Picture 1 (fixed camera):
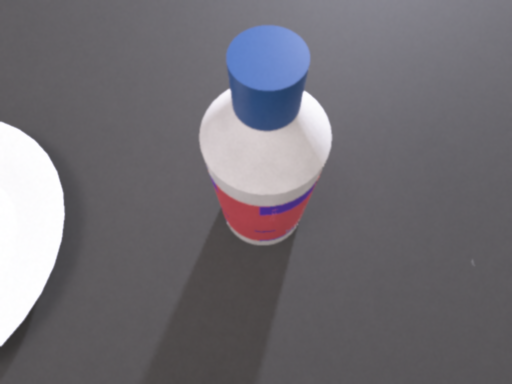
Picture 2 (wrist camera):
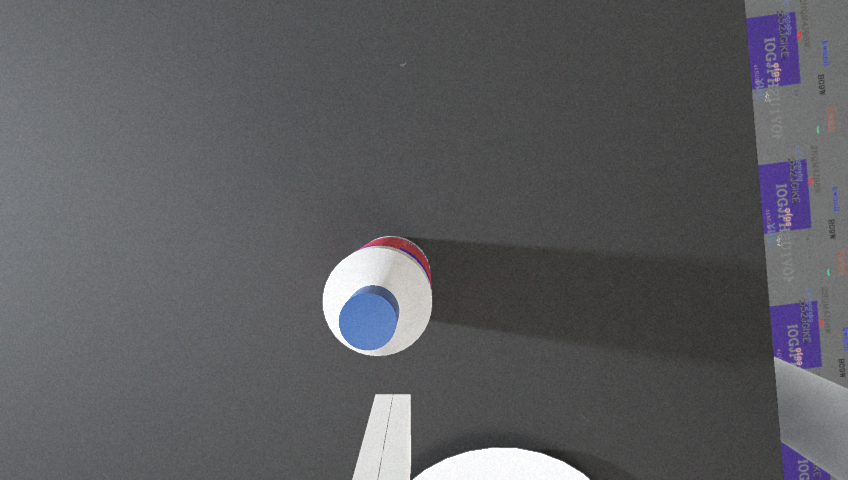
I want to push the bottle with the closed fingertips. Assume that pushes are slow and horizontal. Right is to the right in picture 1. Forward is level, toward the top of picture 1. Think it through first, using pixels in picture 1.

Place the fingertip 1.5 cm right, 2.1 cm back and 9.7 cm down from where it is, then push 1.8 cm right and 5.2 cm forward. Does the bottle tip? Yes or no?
Center of mass: [263, 173]
Path: [273, 161] to [319, 33]
The push is 15.5 cm up, and the edge of the base is 3.1 cm past the center of mass.
Tipping takes table friction over about 0.2, and most tables have more.
Answer: Yes
